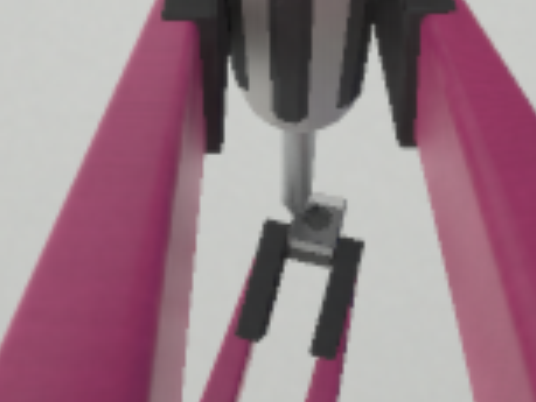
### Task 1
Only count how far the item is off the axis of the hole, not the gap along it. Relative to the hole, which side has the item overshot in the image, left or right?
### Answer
Left
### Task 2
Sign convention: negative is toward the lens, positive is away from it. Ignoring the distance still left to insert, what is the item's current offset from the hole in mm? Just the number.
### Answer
3
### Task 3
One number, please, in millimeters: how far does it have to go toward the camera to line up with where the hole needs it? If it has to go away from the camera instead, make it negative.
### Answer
+3 mm
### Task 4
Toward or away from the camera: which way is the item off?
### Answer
Away from the camera
